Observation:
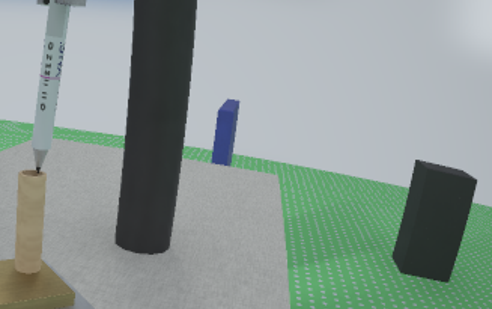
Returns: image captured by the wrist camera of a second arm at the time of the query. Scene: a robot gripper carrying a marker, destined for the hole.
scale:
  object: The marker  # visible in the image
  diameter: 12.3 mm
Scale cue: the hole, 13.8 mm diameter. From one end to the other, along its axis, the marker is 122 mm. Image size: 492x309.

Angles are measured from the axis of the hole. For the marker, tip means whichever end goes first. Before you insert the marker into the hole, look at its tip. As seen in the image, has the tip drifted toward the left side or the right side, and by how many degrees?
The left side, 4 degrees
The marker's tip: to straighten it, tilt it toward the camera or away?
Toward, by 8°.
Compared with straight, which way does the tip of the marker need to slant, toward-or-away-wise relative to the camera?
Toward the camera
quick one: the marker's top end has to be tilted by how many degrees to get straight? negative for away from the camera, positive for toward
-8°
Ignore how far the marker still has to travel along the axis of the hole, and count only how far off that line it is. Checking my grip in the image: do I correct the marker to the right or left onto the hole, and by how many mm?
Left, 3.3 mm
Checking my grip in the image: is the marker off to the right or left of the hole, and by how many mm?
Right, 3.3 mm
